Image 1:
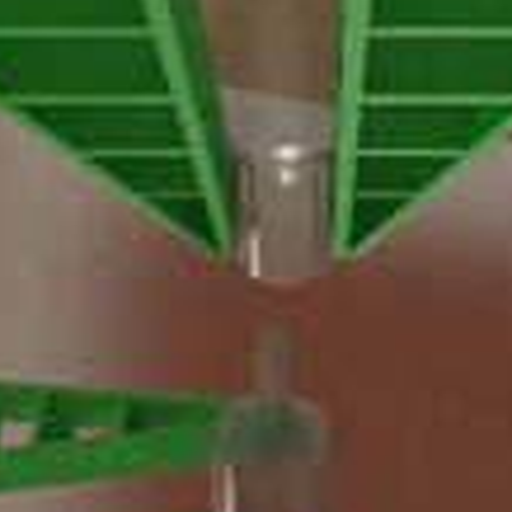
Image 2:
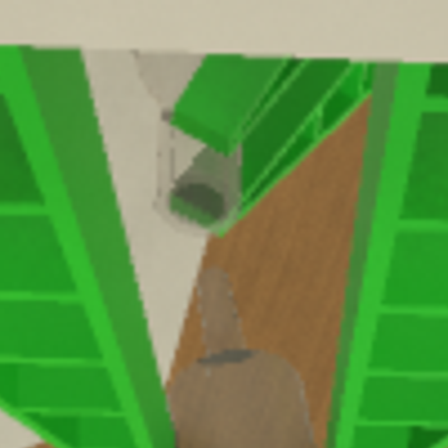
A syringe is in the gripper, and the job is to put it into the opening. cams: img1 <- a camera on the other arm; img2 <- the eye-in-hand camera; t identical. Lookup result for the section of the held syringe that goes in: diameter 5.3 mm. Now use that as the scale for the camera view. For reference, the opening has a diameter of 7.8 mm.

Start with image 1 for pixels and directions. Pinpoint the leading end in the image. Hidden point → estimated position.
x=274, y=334
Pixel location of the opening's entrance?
x=285, y=250
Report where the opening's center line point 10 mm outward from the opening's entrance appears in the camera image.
x=287, y=303
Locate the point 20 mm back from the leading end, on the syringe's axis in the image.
x=273, y=442
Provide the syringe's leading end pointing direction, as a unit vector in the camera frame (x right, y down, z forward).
[0.03, -0.63, -0.78]
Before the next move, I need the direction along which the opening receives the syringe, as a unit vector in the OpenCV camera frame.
[0.00, -0.49, -0.87]
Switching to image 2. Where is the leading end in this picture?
x=212, y=279
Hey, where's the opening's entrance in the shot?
x=197, y=205
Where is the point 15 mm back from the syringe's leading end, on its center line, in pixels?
x=229, y=371
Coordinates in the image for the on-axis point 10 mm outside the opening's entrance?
x=195, y=264
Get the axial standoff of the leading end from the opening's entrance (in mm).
14
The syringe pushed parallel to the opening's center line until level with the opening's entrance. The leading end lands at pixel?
x=214, y=197
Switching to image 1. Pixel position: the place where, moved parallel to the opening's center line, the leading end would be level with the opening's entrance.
x=271, y=264
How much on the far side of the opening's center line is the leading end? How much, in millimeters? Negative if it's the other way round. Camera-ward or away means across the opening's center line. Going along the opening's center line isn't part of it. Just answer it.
-2
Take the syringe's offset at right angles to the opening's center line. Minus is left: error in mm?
-2 mm
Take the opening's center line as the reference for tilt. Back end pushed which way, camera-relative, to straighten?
Away from the camera.
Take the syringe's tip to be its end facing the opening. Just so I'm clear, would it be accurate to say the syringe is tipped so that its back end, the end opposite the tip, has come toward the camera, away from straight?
Yes
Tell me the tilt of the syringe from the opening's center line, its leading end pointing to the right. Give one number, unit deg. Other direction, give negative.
+2
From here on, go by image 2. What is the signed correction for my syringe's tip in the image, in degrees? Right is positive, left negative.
10°
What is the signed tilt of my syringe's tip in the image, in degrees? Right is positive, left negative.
-10°
